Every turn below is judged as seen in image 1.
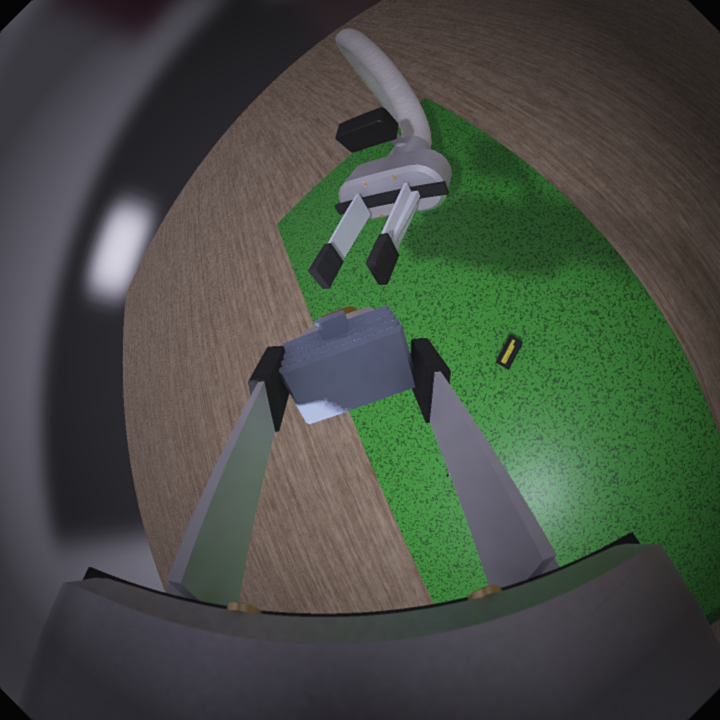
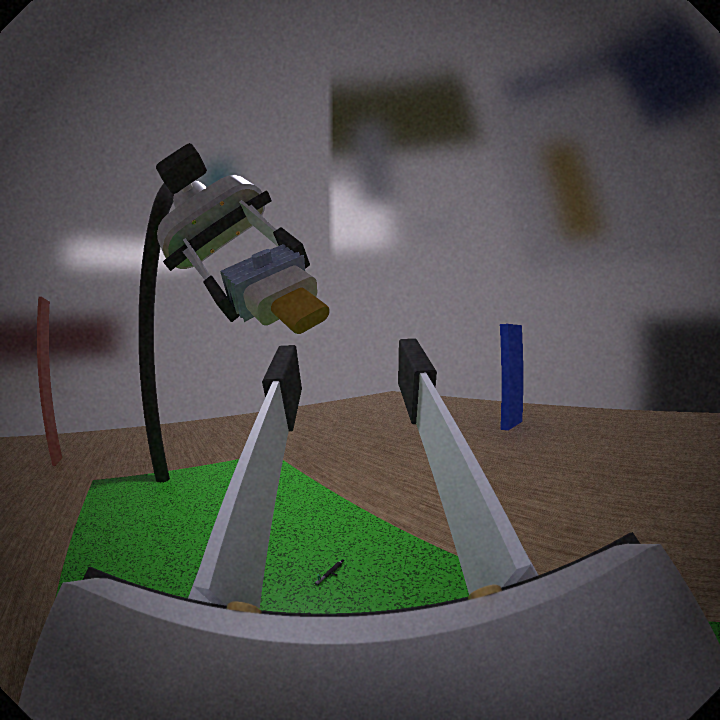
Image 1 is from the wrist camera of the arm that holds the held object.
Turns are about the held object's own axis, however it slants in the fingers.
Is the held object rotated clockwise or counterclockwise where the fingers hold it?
counterclockwise
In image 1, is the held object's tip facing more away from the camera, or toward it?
away
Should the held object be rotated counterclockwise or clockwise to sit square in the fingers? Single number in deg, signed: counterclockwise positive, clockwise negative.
-16
